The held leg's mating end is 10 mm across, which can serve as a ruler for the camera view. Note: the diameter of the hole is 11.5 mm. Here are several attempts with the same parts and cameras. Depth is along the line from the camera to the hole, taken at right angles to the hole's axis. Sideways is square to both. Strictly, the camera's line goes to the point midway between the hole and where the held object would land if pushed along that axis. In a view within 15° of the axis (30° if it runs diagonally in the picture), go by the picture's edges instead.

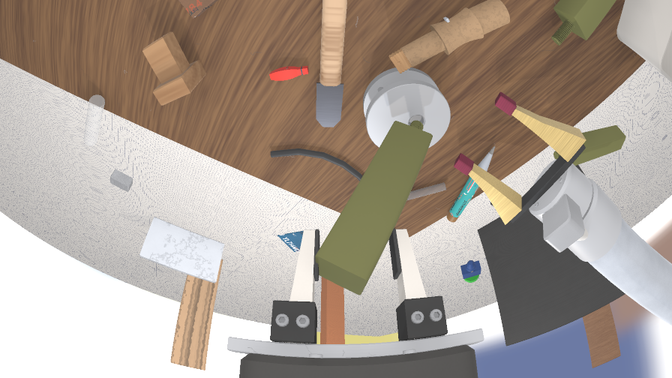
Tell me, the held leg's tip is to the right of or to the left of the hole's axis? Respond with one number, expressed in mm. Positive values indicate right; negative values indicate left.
-0.8
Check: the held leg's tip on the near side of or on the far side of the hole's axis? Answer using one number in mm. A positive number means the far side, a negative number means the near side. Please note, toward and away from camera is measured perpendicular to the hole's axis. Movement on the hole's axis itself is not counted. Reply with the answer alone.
1.4
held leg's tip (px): [417, 125]
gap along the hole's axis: 2.3 mm

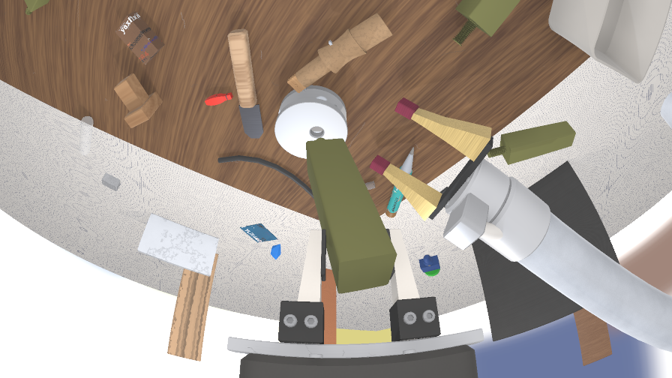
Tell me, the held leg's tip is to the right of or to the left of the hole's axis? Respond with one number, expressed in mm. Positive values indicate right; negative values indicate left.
3.6
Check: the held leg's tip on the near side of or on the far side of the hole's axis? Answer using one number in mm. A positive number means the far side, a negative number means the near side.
-7.2
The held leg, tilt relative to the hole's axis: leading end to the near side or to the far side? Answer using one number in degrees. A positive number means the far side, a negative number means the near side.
16
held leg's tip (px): [320, 143]
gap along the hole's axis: 22.4 mm

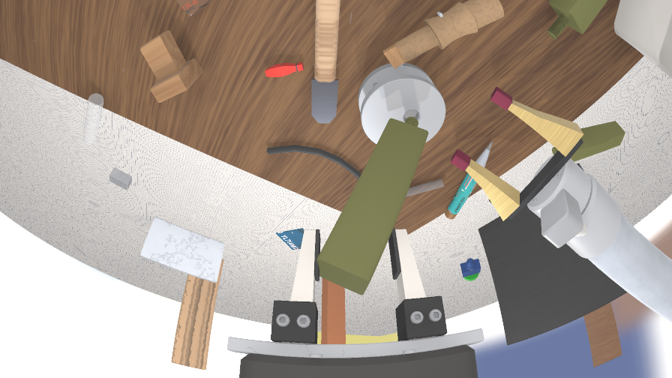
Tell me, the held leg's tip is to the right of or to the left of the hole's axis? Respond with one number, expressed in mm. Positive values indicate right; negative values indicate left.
-1.1
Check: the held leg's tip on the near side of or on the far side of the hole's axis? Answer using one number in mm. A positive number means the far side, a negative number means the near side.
1.9
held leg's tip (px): [412, 122]
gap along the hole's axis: 3.2 mm

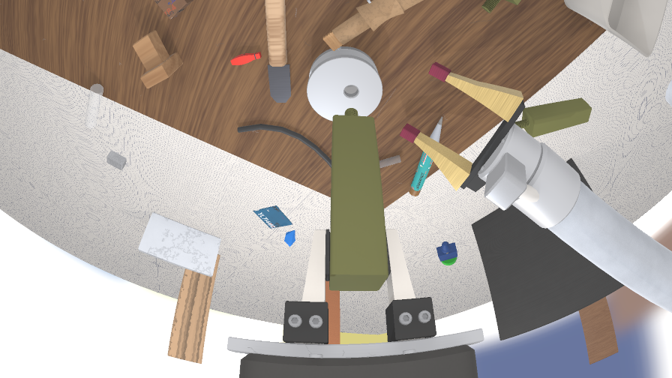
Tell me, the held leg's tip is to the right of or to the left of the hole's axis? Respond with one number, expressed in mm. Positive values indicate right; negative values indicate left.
-1.9
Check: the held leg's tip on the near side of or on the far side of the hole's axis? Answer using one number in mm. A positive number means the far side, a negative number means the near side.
-0.4
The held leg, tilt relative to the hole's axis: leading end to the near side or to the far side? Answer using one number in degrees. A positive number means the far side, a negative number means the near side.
-1
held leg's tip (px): [351, 112]
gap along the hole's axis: 34.1 mm

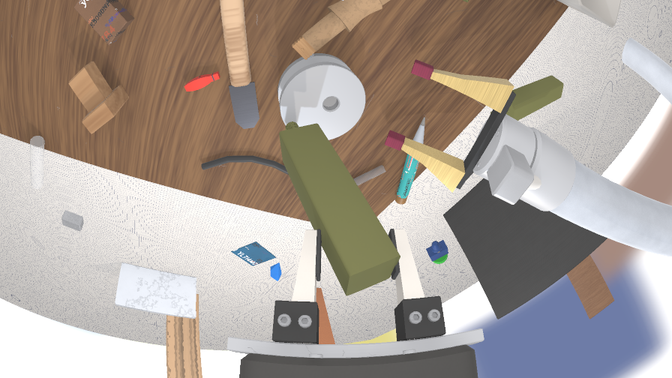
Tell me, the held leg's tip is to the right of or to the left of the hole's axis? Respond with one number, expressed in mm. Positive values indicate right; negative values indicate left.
-33.3
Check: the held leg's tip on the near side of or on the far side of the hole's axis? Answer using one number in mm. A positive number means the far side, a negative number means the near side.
5.9
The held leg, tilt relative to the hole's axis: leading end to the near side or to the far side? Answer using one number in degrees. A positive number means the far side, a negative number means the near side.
-2
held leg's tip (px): [291, 127]
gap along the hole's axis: 2.8 mm

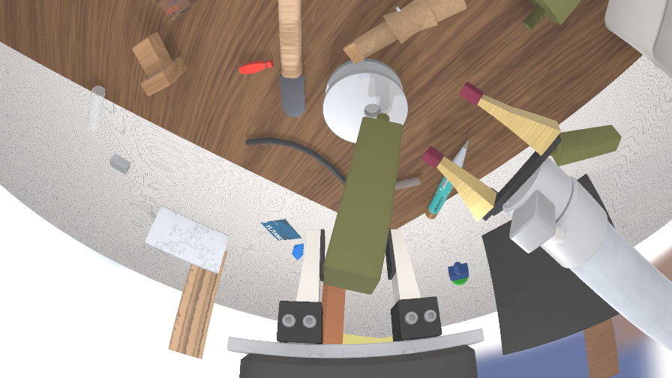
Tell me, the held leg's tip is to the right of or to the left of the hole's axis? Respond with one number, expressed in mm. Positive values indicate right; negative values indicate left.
7.1
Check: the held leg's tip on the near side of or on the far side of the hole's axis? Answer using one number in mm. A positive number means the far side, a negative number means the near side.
4.1
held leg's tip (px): [383, 118]
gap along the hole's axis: 4.5 mm

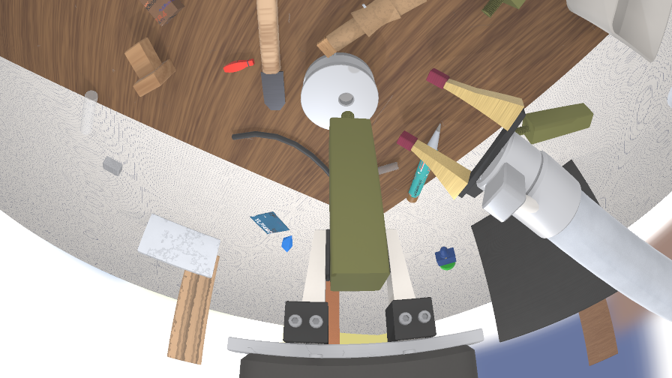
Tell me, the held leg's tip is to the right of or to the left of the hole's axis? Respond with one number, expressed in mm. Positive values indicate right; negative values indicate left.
0.0
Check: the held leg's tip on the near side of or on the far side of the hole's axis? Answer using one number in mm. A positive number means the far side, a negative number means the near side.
0.0
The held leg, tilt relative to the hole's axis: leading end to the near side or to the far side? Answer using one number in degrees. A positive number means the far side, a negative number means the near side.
0
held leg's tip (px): [347, 115]
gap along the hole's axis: 24.7 mm
